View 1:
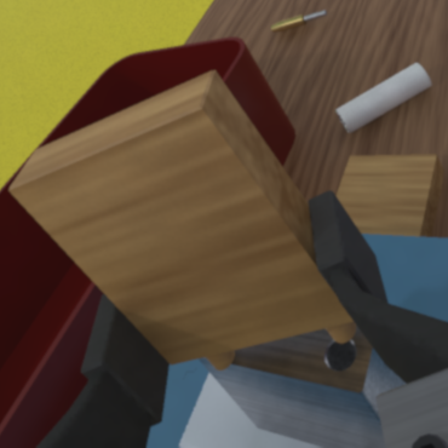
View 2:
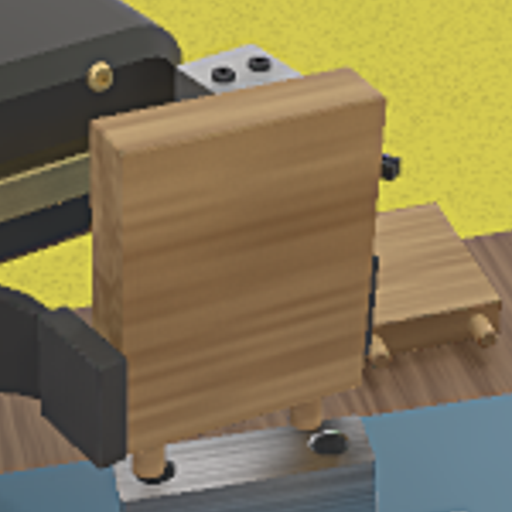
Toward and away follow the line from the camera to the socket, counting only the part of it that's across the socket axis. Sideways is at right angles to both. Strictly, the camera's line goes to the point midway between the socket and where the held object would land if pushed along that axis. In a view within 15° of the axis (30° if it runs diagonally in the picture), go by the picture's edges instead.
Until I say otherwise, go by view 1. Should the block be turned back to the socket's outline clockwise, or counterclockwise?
clockwise
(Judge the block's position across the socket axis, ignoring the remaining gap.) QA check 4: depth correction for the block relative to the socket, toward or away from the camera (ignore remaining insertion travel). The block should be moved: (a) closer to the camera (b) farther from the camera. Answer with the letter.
b
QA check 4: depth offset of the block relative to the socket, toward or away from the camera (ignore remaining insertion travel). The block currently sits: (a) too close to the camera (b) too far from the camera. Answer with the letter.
a
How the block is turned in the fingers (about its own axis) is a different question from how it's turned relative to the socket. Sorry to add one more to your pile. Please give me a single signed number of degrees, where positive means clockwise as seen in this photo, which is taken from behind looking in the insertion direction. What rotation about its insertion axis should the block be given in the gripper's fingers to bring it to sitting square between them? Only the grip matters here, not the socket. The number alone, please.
-9.3
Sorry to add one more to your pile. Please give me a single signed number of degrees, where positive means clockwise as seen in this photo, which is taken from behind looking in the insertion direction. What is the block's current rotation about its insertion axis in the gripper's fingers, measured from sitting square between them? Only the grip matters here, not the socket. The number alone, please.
9.3
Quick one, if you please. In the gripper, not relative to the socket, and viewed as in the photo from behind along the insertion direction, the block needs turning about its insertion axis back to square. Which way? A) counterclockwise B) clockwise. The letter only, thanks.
A
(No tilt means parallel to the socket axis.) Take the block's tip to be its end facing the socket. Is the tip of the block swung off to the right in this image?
Yes.
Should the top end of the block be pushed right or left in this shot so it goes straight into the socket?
Right.
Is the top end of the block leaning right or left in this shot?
Left.
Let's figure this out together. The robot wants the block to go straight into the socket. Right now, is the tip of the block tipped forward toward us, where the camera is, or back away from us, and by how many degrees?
Forward toward us, 5.5 degrees.
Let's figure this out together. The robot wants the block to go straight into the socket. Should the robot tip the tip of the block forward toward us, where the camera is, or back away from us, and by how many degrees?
Back away from us, 5.5 degrees.
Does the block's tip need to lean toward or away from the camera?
It needs to lean away from the camera.
